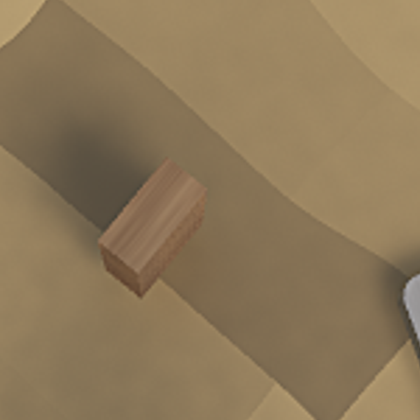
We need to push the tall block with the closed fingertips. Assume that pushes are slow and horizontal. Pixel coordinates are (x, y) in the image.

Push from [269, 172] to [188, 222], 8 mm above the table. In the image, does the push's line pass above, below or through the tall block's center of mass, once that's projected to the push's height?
Through it

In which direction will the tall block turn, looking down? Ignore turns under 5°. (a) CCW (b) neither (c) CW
b
